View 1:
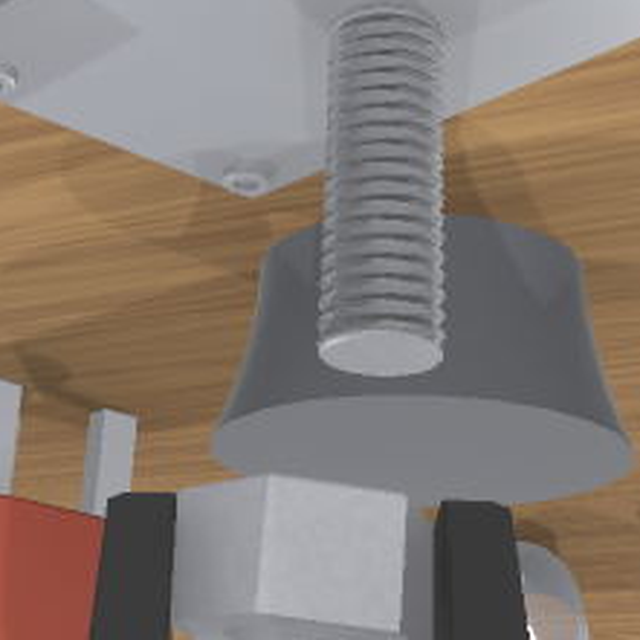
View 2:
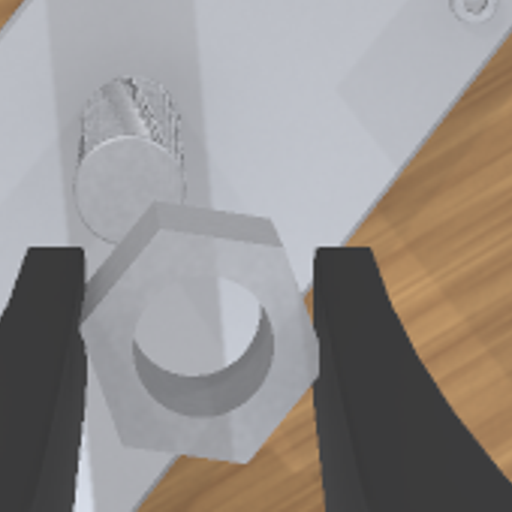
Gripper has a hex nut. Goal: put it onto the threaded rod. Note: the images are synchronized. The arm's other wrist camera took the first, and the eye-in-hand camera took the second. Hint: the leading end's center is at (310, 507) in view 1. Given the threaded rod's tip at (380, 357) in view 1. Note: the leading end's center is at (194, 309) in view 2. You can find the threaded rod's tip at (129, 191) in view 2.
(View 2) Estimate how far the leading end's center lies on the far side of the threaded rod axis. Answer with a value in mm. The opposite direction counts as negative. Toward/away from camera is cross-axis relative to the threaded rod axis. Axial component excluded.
6
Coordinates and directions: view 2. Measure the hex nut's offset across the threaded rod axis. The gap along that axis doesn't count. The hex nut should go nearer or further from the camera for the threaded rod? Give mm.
Nearer, 6 mm.
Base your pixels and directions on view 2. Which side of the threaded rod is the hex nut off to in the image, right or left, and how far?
Right, 5 mm
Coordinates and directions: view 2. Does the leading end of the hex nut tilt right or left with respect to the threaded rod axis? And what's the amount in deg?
3 deg left
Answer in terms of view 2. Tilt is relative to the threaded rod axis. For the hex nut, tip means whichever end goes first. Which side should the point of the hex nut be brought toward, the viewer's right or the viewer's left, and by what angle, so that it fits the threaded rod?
The viewer's right, 3°
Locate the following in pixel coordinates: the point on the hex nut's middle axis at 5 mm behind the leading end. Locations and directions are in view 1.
(303, 584)
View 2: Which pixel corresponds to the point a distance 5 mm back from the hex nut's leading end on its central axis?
(199, 330)
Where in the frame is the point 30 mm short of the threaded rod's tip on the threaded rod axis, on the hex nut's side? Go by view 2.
(125, 302)
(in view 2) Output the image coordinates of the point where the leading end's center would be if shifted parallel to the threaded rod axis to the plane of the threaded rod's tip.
(190, 262)
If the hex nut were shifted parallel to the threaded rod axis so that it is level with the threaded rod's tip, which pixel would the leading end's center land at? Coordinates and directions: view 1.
(317, 327)
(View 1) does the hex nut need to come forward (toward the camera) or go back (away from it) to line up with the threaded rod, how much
back, 6 mm
